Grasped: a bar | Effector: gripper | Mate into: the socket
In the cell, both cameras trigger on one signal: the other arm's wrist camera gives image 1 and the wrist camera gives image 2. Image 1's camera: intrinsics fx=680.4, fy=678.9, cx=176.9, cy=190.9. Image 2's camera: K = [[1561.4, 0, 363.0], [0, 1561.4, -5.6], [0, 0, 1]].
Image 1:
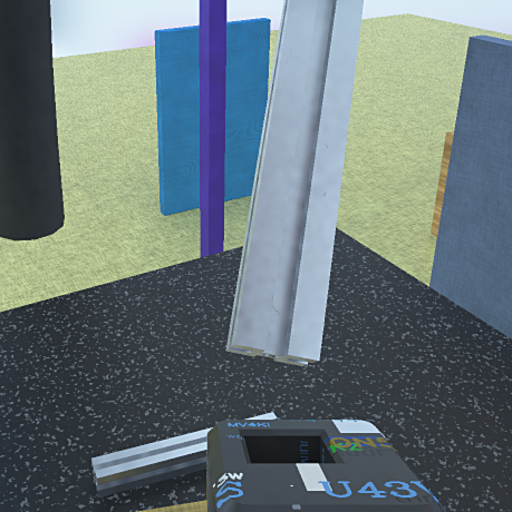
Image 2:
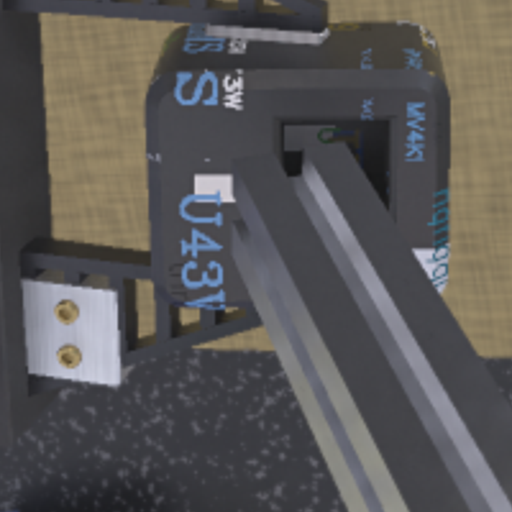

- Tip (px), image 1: x=269, y=355
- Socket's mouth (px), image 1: x=288, y=445
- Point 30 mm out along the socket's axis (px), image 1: x=288, y=290
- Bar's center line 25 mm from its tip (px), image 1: x=288, y=227
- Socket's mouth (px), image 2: x=335, y=174
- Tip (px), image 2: x=287, y=198
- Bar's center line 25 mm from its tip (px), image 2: x=349, y=314
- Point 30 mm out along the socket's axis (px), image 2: x=336, y=266
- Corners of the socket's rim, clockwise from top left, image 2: x=279, y=123, x=390, y=122, x=389, y=224, x=281, y=225
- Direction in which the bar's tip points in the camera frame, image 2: [-0.33, -0.43, 0.84]
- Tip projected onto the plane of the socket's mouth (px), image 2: x=291, y=146
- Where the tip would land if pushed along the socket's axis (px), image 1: x=269, y=457

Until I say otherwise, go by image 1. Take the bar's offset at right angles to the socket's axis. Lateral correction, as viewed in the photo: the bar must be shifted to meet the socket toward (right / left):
Right

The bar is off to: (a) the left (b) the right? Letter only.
a

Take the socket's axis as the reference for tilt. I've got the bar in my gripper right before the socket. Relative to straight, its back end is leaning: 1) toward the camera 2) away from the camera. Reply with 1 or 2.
2

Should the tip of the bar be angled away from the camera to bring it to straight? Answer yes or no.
yes

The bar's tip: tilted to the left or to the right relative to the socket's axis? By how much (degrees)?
8° left

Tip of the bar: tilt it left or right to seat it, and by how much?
Right by 8°

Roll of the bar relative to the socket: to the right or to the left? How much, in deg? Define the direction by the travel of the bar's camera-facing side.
0°

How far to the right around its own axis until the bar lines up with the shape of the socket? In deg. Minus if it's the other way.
0

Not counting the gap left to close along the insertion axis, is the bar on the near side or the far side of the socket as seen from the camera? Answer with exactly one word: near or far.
near

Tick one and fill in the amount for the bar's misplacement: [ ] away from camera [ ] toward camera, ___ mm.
Toward camera, 6.8 mm

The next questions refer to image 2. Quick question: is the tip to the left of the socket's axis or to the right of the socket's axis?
Left

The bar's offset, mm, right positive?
-6.4 mm
